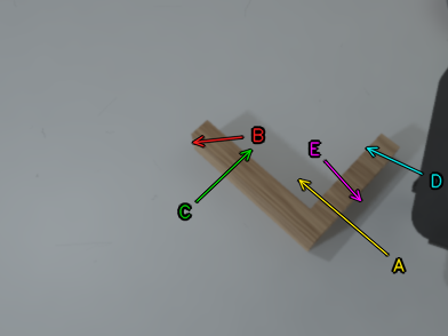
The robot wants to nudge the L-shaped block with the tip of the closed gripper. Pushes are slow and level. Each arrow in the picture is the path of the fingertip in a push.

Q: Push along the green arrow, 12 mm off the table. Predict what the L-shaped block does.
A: It slides, and turns clockwise by about 25° (seen from above).
